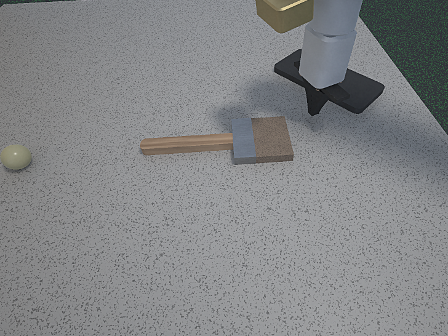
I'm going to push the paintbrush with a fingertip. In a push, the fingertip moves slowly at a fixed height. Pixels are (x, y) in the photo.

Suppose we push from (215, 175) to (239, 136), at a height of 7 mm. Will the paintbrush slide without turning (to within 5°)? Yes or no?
Yes

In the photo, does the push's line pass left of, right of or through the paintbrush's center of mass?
Through it

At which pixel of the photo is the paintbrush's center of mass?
(236, 140)
